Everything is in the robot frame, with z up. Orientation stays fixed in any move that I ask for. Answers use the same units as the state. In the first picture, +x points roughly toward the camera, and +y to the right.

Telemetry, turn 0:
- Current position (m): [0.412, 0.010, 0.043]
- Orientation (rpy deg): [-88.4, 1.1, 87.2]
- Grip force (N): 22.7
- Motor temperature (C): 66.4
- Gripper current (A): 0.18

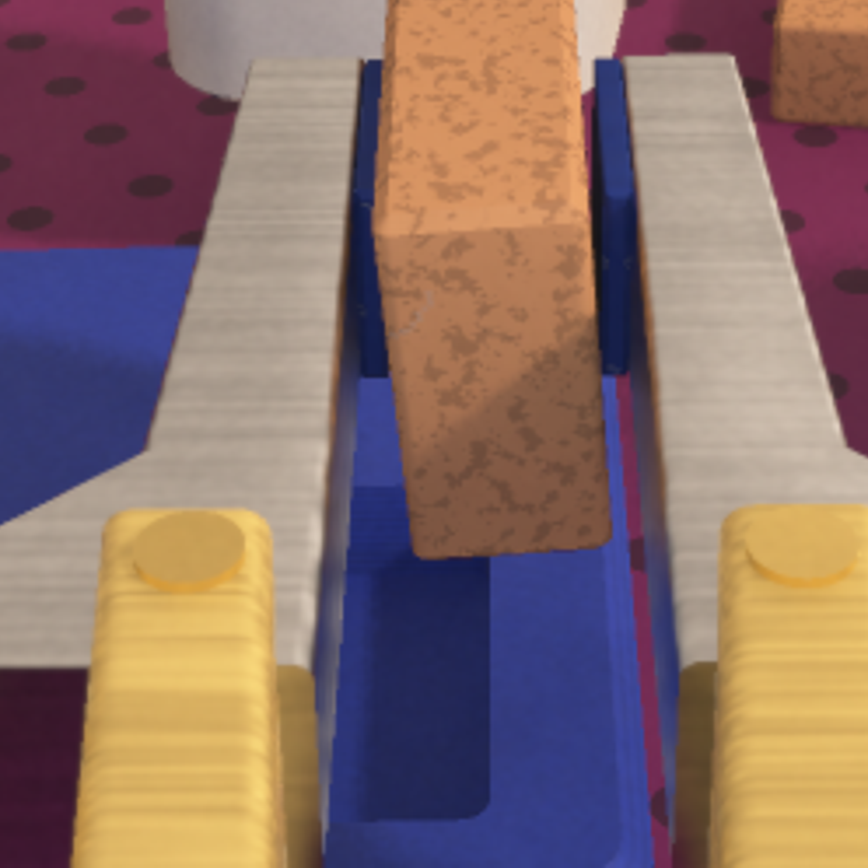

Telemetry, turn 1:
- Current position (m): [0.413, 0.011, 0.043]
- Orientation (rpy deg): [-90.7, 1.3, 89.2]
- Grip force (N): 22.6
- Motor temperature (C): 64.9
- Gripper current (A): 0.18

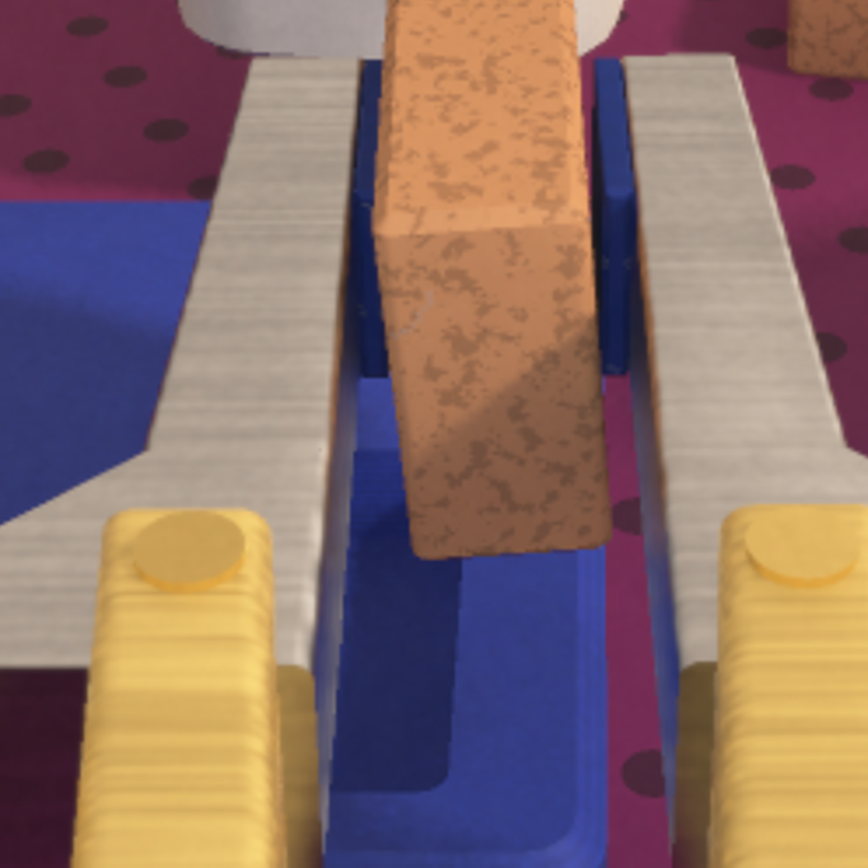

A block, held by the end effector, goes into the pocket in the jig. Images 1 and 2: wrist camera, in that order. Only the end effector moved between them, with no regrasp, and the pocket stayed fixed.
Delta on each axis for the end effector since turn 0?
[0.001, 0.001, 0.000]
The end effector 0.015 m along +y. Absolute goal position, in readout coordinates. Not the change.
[0.413, 0.026, 0.043]
